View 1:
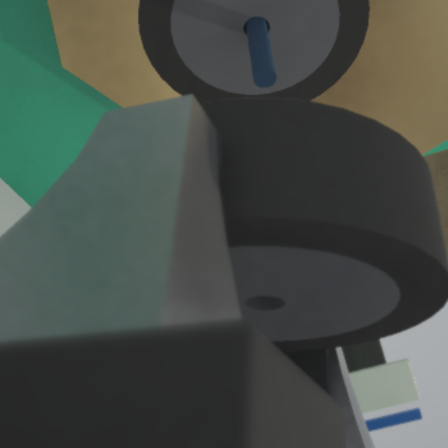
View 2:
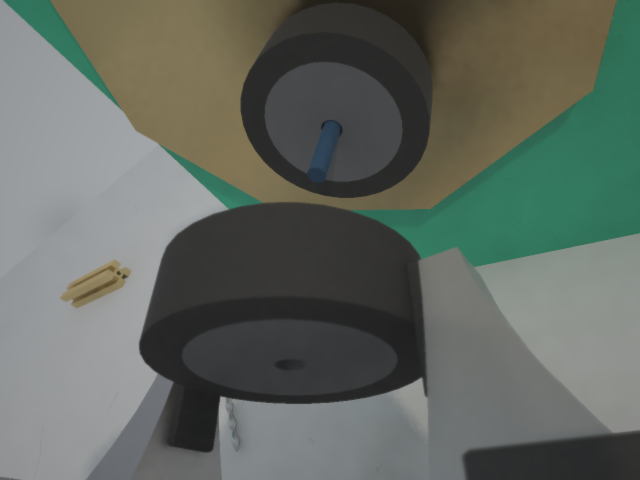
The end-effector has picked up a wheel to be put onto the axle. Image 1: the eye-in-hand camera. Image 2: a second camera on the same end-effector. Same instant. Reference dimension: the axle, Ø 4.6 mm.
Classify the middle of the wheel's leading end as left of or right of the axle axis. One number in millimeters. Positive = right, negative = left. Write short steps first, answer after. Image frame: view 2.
Leading end at (294, 283), axle at (316, 175)
Gap along the axis ≈ 28.9 mm
Pushed straight on, it lands at (325, 183)
Its miss has a component of 10.5 px right
Scale that way ≈ 4.24 px/mm
Offset = 10.5 / 4.24 = 2.5 mm
Answer: 2.5

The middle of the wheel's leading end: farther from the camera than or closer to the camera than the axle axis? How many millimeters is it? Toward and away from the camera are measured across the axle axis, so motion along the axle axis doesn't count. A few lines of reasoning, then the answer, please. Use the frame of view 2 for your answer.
View 2: leading end at (294, 283), axle at (316, 175)
View 1: leading end at (266, 198), axle at (265, 78)
Let g be the gap along the axis, d the offset away from view 2's camera, and s the offset to the right in view 2
s ≈ 2.5 mm
In view 2 it looks 21.1 mm out along the axis: 0.69 g + 0.72 d - 0.01 s = 21.1
In view 1 it looks 18.2 mm out along the axis: 0.6 g - 0.5 d + 0.62 s = 18.2
Solving: g = 29.0 mm, d = 1.5 mm
Answer: 1.5 mm farther
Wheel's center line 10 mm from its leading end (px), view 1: (265, 259)
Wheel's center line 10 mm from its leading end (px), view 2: (292, 331)
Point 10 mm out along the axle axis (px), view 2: (306, 205)
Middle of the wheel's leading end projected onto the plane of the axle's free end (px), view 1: (251, 84)
